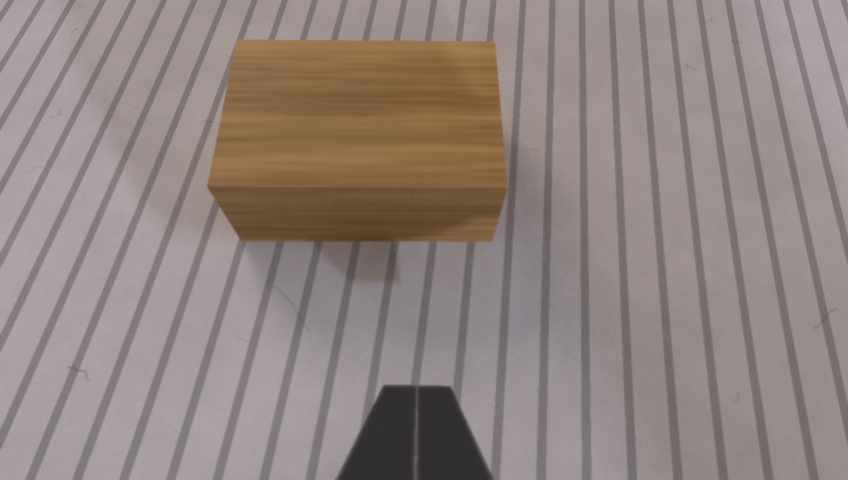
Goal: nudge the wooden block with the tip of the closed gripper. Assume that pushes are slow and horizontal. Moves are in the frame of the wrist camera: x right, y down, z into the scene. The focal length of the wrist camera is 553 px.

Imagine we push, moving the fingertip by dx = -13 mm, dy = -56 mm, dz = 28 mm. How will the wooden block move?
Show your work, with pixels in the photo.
The push goes from (416, 402) to (364, 139).
In the photo, it goes mostly up.
The center of mass is at (366, 142). Projected to the push's height, it's at (363, 119).
The push's line passes through the center of mass.
Pushing up, through the center of mass, slides it with almost no turn.
Answer: It slides along with almost no turn.

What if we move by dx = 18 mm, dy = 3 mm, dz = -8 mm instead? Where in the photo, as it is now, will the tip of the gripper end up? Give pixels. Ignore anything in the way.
(516, 434)

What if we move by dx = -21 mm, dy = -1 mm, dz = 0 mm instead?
(306, 397)

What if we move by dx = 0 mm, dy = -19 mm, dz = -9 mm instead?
(415, 311)
